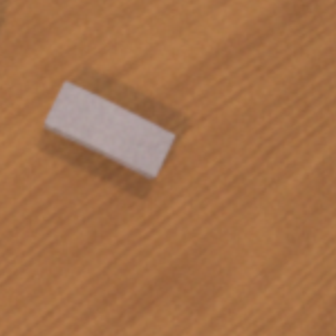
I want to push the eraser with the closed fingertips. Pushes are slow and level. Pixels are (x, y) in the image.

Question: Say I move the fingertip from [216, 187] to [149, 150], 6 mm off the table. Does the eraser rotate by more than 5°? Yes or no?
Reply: No
